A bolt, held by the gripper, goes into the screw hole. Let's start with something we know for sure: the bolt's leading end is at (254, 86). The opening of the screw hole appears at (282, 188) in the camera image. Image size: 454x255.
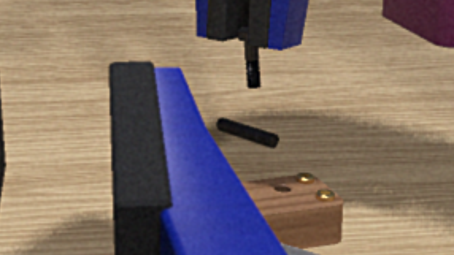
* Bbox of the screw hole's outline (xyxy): [274, 184, 291, 191]
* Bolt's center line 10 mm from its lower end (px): (252, 58)
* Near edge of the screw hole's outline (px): (282, 191)
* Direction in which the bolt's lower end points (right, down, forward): [0.08, 0.99, 0.14]

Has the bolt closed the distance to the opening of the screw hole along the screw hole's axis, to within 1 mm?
No
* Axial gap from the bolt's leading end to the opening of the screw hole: 32 mm
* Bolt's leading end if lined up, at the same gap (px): (285, 96)
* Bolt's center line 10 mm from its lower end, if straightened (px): (254, 58)
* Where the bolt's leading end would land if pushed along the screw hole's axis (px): (251, 175)

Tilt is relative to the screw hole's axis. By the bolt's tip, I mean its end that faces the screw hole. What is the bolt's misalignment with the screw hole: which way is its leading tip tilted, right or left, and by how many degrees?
Right, 5 degrees

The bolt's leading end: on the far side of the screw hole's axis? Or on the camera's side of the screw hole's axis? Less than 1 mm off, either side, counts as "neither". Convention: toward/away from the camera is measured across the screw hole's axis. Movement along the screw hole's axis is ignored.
Far side

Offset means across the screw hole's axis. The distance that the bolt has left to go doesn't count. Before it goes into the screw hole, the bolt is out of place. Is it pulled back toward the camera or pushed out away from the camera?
Pushed out
